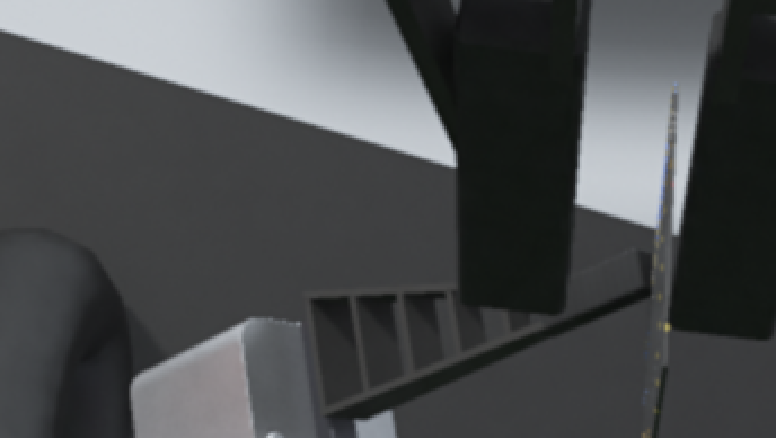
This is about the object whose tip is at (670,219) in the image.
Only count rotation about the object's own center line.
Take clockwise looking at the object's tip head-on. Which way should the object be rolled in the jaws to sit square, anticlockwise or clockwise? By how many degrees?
14 degrees anticlockwise

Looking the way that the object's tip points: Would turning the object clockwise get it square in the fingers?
Yes

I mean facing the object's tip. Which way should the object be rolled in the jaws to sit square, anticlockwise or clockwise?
Anticlockwise
